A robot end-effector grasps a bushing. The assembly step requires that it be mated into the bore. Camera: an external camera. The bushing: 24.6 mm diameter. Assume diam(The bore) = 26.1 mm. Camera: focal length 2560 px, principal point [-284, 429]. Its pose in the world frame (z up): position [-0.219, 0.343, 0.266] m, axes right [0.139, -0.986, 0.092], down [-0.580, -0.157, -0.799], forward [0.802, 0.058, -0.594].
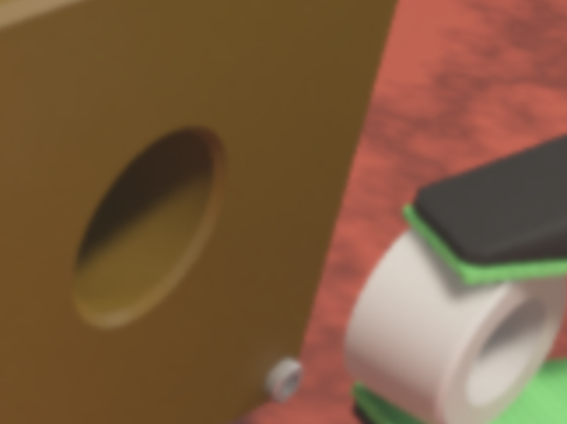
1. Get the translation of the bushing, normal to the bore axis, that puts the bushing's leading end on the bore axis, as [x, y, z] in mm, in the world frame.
[-11.6, 10.2, -0.5]

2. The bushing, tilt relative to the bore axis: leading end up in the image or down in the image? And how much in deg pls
0 degrees

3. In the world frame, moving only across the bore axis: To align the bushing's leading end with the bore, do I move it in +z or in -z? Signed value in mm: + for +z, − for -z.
-0.5

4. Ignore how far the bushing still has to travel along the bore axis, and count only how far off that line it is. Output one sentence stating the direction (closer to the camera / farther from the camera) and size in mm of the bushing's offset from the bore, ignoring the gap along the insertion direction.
The bushing is 12.5 mm farther from the camera.

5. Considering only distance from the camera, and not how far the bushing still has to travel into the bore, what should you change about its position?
Move it closer to the camera

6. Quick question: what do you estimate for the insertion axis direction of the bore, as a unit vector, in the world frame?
[0.66, 0.75, 0.00]

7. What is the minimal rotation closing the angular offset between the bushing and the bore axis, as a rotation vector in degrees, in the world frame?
[0, 0, 0]
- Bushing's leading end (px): [409, 295]
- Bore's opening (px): [151, 228]
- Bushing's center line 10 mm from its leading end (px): [476, 334]
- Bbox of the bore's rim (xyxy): [80, 135, 220, 318]
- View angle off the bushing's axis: 66 degrees
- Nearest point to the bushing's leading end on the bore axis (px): [330, 337]
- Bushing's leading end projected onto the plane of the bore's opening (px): [230, 190]
